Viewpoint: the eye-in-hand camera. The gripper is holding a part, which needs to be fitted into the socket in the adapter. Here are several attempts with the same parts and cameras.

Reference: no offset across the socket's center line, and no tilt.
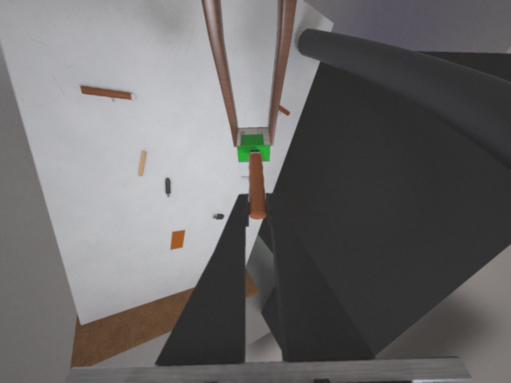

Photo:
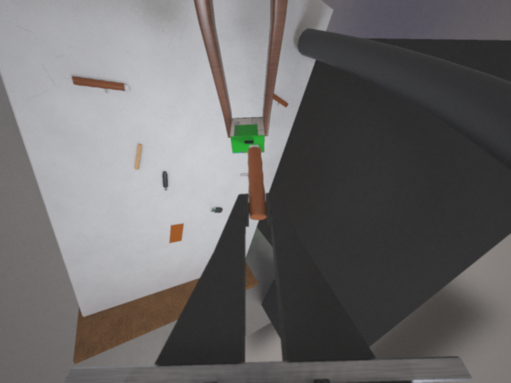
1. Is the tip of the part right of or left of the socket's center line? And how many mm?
Right, 4.0 mm
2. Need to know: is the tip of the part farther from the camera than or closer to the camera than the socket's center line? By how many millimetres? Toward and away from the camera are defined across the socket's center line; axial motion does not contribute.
Farther, 0.2 mm
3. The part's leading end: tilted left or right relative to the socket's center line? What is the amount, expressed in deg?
Left, 1°
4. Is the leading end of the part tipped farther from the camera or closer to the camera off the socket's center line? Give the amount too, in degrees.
Closer, 6°
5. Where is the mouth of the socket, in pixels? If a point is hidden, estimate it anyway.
(249, 142)
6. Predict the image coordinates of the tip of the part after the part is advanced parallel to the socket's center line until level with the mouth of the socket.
(253, 142)
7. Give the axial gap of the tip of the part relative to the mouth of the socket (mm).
6.0 mm

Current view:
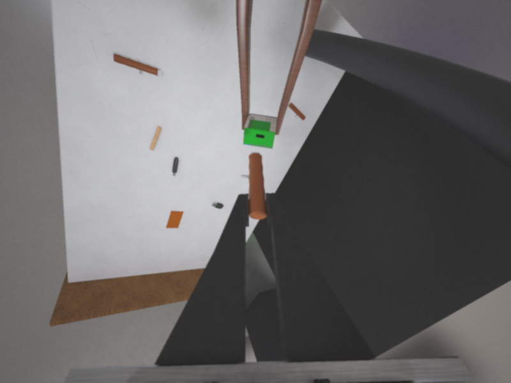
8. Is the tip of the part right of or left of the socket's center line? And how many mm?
Left, 1.0 mm
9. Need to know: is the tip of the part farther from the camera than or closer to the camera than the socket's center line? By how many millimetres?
Farther, 4.6 mm
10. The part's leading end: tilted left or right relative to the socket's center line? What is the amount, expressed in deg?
Left, 9°
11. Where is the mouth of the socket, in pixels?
(260, 136)
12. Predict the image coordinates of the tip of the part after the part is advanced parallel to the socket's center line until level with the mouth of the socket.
(258, 140)
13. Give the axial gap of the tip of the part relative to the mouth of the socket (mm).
21.9 mm

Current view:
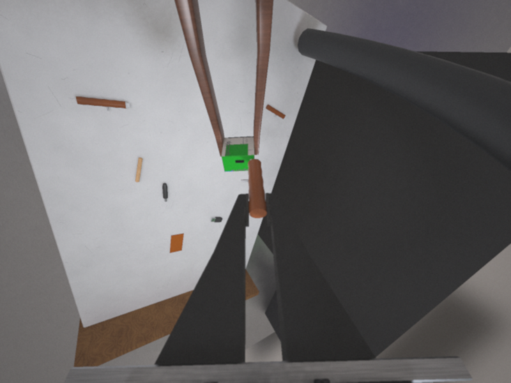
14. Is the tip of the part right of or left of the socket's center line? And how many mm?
Right, 13.1 mm
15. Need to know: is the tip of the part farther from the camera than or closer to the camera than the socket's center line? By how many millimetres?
Closer, 1.7 mm
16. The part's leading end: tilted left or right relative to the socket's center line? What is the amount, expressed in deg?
0°
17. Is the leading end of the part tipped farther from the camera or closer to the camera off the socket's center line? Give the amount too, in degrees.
Farther, 8°
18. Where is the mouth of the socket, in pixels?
(239, 161)
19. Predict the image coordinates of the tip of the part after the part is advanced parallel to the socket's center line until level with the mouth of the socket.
(254, 160)
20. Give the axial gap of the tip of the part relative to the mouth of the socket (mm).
0.4 mm

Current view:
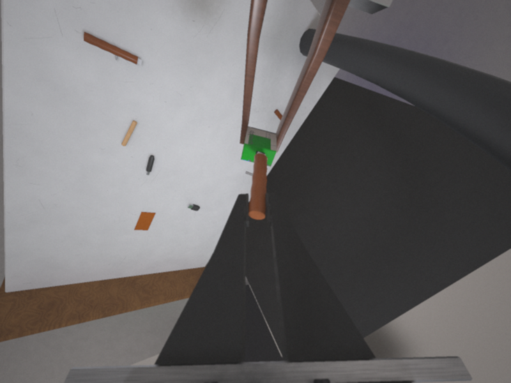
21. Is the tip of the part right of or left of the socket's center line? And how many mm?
Right, 0.8 mm
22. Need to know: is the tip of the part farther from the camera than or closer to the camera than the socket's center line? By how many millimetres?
Closer, 1.5 mm
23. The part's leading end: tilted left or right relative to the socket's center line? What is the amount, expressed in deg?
0°
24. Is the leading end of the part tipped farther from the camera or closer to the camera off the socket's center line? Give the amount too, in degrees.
0°
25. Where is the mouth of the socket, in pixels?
(260, 153)
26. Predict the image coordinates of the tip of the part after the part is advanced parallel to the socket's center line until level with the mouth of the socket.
(261, 152)
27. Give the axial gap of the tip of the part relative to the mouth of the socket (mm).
3.1 mm

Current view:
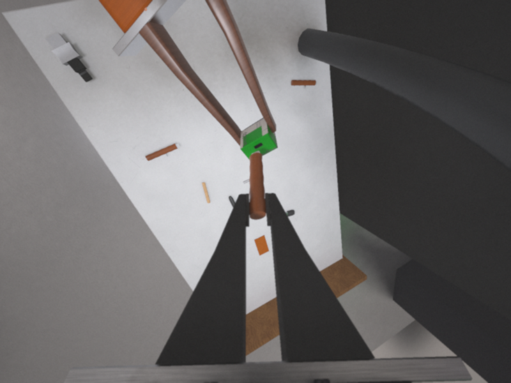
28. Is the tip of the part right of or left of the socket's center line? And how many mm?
Left, 2.7 mm
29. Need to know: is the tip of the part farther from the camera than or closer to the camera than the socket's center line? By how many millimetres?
Farther, 2.6 mm
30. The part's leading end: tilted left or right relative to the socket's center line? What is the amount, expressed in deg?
0°
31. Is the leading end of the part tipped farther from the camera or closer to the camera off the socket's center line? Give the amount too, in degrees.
0°
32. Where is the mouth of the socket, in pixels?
(258, 145)
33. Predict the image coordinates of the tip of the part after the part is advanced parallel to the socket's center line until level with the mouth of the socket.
(255, 148)
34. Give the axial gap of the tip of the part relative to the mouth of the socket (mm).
7.3 mm

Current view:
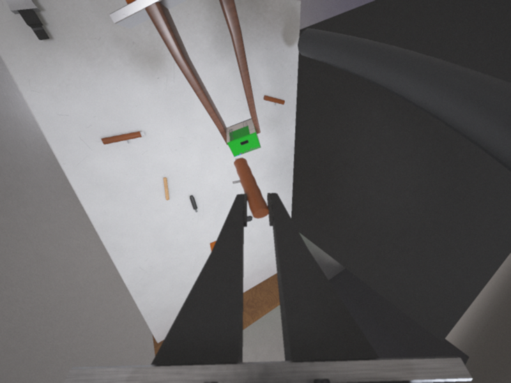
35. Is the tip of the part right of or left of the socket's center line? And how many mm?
Left, 6.9 mm
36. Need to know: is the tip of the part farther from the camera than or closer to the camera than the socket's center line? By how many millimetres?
Farther, 1.9 mm
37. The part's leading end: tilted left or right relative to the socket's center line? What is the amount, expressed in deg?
Left, 9°
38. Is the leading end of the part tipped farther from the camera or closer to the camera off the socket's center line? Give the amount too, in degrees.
Farther, 3°
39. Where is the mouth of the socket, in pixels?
(244, 142)
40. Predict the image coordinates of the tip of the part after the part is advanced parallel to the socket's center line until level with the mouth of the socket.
(237, 145)
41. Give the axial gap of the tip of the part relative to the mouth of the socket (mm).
23.4 mm

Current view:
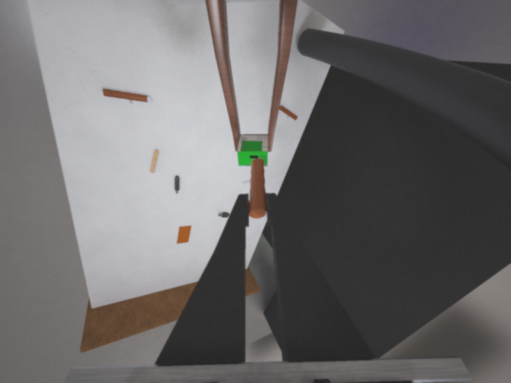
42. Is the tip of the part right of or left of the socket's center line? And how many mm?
Right, 3.6 mm
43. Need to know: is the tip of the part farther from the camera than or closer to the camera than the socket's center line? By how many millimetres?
Closer, 6.6 mm
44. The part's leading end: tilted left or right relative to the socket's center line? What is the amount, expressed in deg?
Left, 2°
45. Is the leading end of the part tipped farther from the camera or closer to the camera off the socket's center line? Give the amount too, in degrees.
Farther, 7°
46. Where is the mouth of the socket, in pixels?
(253, 156)
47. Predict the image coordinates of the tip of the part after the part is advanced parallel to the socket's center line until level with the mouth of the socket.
(257, 151)
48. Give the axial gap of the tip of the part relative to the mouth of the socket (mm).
12.8 mm
